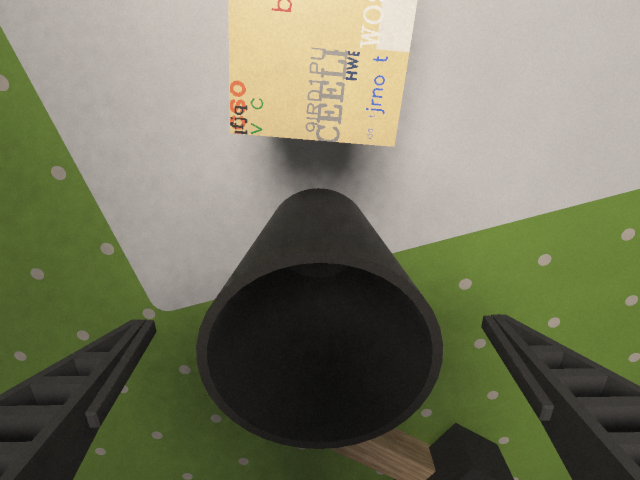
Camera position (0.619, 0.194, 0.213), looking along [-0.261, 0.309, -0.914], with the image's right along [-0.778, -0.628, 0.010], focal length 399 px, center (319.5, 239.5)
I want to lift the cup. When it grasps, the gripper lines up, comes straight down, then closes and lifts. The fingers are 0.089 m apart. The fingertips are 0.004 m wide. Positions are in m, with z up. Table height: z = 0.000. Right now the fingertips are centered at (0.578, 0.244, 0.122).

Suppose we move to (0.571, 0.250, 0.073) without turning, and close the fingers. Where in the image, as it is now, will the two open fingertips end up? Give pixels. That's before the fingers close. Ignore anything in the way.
(207, 270) and (432, 267)

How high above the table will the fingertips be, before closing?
0.073 m

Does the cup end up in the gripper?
Yes
